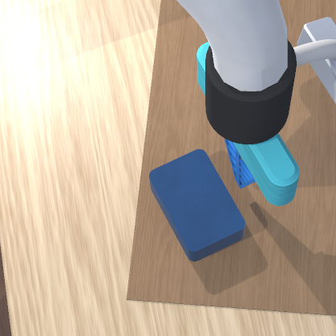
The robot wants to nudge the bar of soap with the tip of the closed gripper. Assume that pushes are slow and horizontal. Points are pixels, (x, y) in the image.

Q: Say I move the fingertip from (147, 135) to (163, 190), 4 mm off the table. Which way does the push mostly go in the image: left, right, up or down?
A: down

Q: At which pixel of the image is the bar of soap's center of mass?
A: (196, 204)

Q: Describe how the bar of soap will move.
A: It slides, and turns counterclockwise by about 15° (seen from above).
